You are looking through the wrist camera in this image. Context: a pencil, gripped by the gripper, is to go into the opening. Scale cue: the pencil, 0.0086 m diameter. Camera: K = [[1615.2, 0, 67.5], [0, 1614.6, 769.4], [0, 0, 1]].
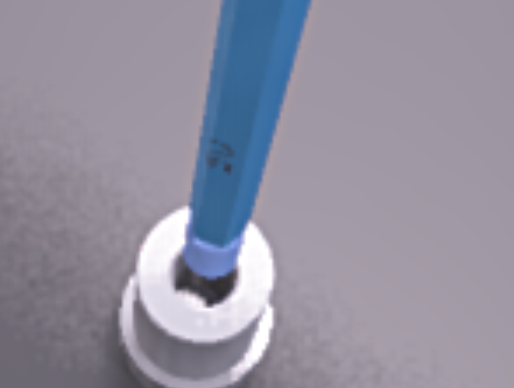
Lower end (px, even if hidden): (211, 249)
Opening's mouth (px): (204, 274)
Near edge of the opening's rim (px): (198, 306)
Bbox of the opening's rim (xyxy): [172, 241, 237, 306]
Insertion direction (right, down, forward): [0.02, -0.01, 1.00]
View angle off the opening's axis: 17°
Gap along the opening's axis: 14.6 mm
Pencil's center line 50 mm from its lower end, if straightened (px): (241, 113)
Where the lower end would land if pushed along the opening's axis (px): (205, 279)
